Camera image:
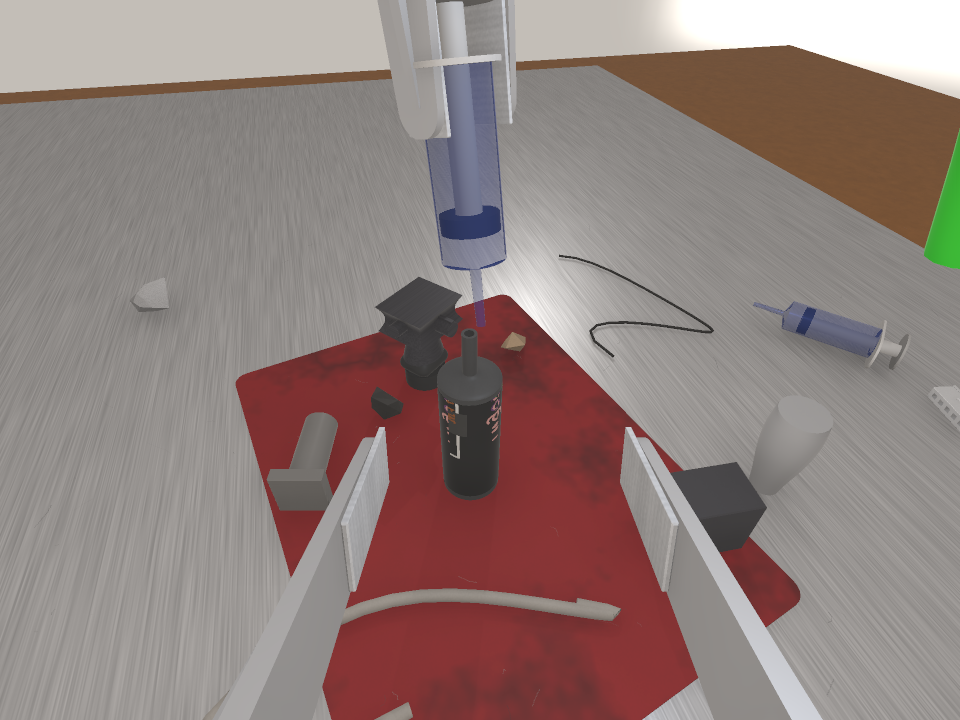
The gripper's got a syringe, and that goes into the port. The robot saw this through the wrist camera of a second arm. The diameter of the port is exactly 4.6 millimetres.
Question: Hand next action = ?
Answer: Swing the syringe's back end 6° to the right and 13° nearer to the camera, pivoting on its tip. Shift the syringe 4.7 mm to the left and 30.6 mm further from the camera. Then push it straight in.
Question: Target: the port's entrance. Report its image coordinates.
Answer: (469, 333)
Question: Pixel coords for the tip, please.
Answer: (481, 325)
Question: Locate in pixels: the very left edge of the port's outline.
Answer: (464, 333)
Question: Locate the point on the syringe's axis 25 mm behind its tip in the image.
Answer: (474, 258)
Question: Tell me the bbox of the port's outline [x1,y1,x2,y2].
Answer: [464, 330, 474, 336]
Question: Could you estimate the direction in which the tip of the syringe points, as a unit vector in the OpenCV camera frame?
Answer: [0.09, 0.88, 0.47]
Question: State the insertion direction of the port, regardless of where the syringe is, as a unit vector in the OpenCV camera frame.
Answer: [-0.02, 0.75, 0.66]
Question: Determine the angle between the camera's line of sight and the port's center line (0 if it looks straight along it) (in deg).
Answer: 51
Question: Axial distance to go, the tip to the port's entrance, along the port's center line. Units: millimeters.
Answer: 28.8 mm
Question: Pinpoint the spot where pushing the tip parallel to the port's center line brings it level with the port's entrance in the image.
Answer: (480, 382)
